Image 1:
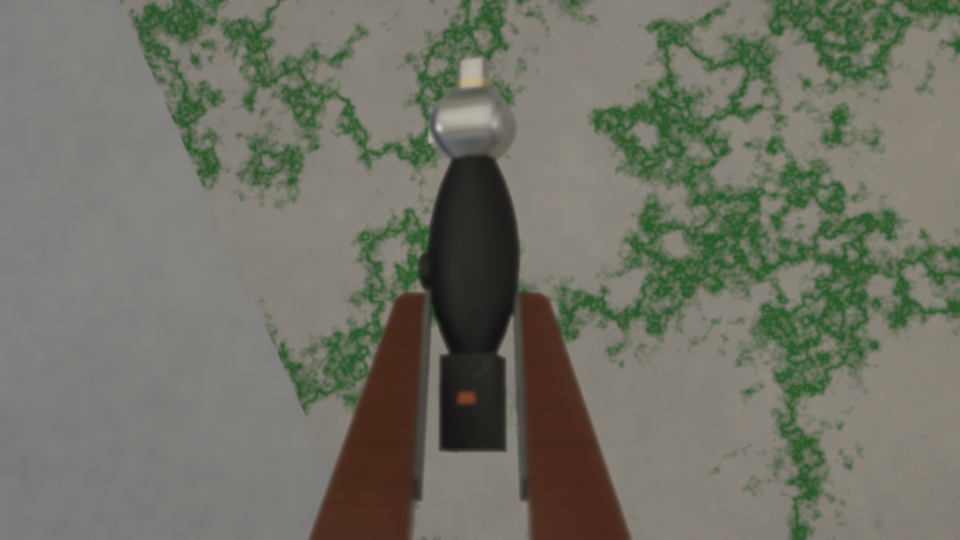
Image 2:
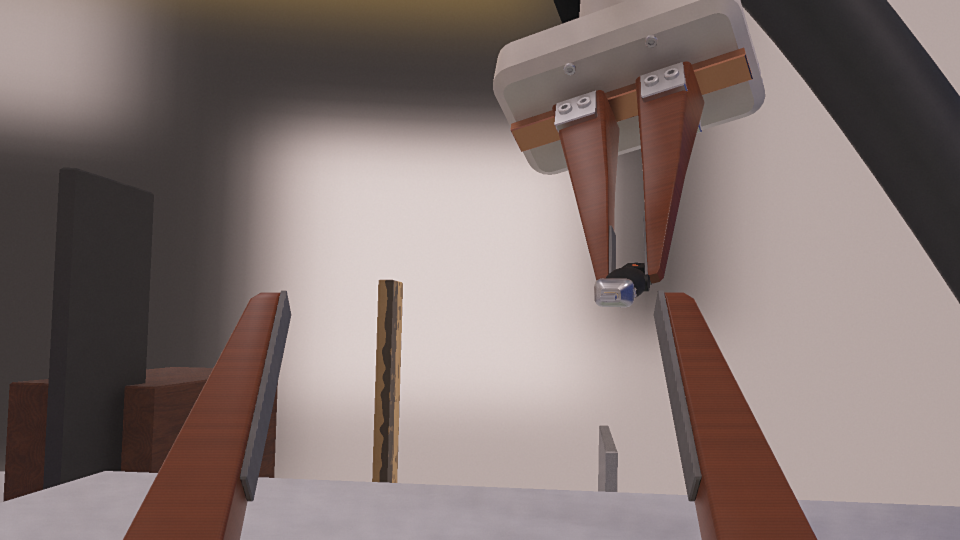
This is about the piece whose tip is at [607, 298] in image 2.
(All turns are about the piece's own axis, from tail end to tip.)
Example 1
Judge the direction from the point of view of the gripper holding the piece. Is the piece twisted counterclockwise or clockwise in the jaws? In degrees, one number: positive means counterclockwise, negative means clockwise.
15
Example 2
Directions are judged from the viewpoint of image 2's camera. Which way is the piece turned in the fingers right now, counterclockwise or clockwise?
clockwise
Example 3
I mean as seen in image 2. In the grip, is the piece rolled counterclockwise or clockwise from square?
clockwise
